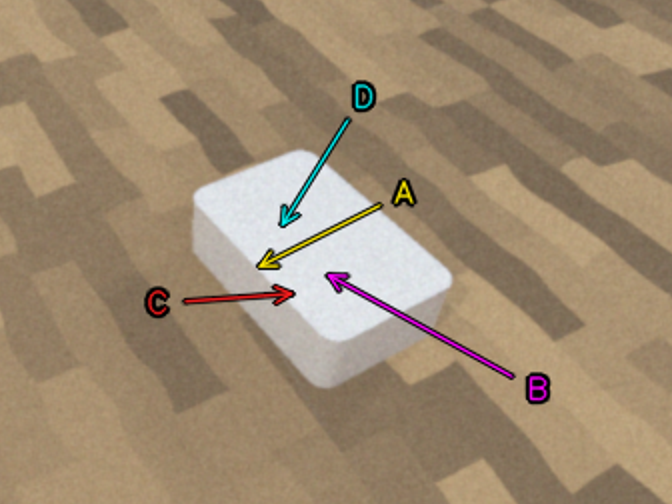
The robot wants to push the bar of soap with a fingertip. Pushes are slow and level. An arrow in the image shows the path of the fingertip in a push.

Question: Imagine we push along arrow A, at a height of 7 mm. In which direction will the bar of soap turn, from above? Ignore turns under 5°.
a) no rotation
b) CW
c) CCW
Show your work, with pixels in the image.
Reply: The push goes from [379, 205] to [260, 266].
In the image, it goes mostly left.
The center of mass is at [312, 260]. Projected to the push's height, it's at [310, 271].
The push's line passes above the center of mass.
Pushing left, above the center of mass, turns it counterclockwise.
Answer: c
